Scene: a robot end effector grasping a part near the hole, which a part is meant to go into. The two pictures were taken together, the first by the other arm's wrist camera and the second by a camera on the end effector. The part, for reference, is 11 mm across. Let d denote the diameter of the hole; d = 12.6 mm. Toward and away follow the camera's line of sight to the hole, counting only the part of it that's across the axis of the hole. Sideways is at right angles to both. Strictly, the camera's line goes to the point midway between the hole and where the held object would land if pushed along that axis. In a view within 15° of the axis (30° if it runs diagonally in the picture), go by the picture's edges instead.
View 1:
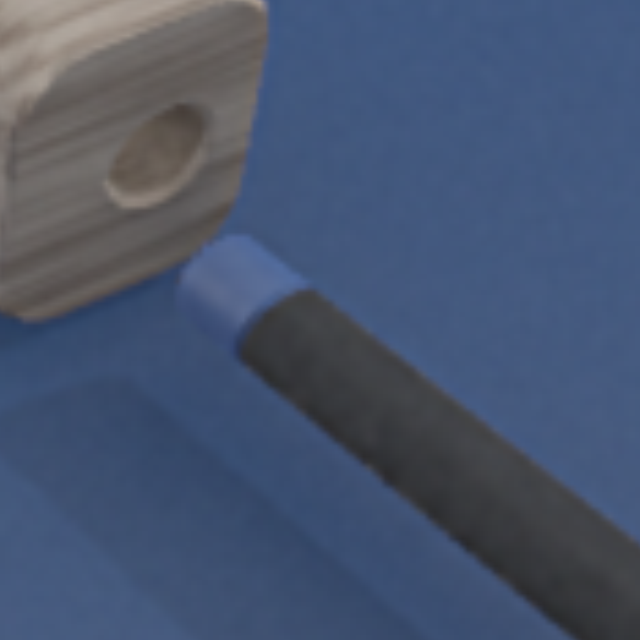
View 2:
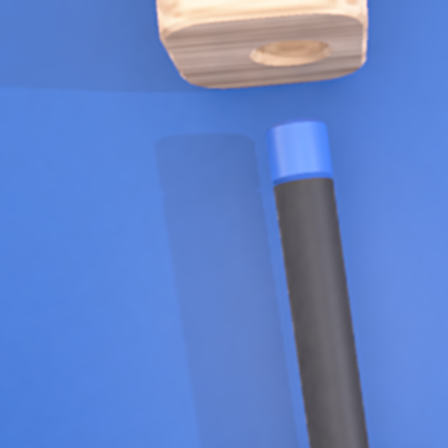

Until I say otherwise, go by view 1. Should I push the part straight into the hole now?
No. Tilt the part's tail end 2° toward the bottom of the picture, pivoting on its leading end. Move the part 6 mm toward the top of the picture and 6 mm to the near side. Then guide it straight in.
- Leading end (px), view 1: (208, 270)
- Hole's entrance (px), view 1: (162, 156)
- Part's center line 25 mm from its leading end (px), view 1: (388, 415)
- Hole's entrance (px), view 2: (292, 53)
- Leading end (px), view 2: (295, 124)
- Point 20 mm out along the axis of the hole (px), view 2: (302, 171)
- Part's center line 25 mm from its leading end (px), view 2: (314, 263)
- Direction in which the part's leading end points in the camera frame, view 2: [-0.14, -0.99, -0.09]
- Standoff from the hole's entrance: 10 mm
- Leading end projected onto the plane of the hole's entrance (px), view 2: (290, 67)
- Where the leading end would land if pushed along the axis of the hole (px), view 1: (147, 216)
